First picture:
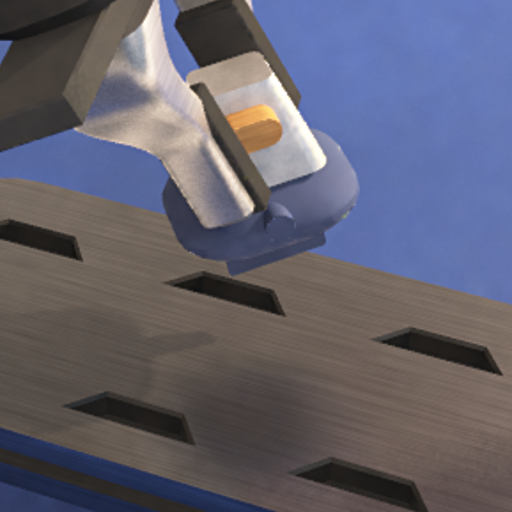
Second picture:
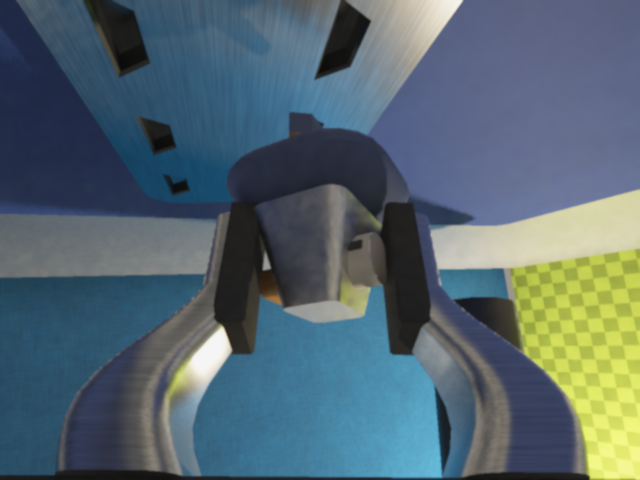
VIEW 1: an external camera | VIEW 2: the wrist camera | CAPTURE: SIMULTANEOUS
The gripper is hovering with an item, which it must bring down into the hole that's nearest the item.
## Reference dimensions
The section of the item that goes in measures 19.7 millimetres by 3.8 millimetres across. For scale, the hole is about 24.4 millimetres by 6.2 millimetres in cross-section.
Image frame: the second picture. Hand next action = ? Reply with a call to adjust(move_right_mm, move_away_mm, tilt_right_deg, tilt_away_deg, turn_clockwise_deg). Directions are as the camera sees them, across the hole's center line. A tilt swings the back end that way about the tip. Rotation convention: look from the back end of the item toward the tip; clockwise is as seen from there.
adjust(7.3, -9.5, 3, 14, 38)

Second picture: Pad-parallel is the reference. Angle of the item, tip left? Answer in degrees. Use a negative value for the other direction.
2
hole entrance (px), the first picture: (230, 290)
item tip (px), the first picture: (276, 255)
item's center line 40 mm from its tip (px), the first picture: (230, 80)
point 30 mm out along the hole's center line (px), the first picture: (233, 162)
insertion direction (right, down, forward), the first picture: [-0.03, 0.83, 0.55]
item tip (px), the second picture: (318, 133)
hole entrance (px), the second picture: (343, 45)
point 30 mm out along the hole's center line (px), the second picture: (360, 183)
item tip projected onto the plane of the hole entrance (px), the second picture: (312, 74)
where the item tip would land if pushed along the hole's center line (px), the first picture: (273, 316)
